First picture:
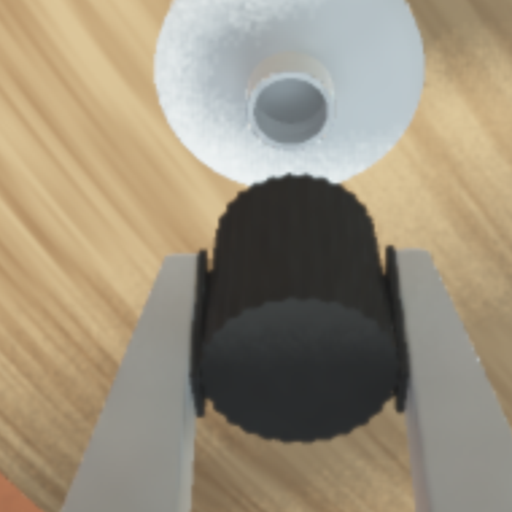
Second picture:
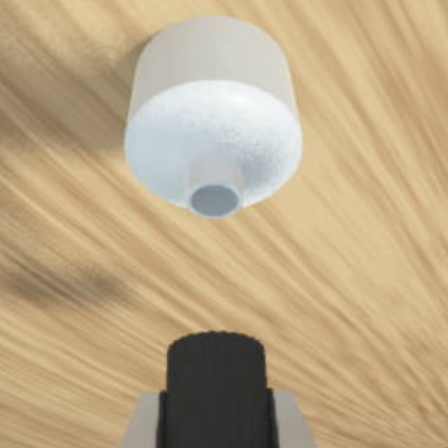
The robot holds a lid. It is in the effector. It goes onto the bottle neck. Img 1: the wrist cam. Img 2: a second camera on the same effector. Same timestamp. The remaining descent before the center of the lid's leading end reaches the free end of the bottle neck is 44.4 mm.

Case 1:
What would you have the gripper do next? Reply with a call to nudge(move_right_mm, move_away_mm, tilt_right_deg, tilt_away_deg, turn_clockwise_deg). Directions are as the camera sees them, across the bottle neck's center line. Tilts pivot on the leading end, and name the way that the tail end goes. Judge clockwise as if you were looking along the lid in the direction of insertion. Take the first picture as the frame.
nudge(-0.2, -0.1, 0, 0, 0)
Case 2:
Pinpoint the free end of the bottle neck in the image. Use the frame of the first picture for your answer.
(290, 111)
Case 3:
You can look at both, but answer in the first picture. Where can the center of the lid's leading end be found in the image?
(295, 241)
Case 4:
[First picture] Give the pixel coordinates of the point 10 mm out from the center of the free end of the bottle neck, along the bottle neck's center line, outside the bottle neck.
(291, 135)
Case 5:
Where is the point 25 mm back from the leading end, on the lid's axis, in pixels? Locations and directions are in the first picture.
(299, 352)
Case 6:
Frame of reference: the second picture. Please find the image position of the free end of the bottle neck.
(214, 201)
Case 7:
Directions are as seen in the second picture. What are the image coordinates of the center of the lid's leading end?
(216, 352)
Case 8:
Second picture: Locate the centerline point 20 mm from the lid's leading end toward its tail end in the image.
(217, 438)
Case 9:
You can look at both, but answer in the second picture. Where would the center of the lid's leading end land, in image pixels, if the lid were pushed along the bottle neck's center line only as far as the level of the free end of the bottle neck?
(213, 201)
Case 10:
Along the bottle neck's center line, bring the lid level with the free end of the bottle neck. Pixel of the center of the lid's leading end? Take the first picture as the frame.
(291, 112)
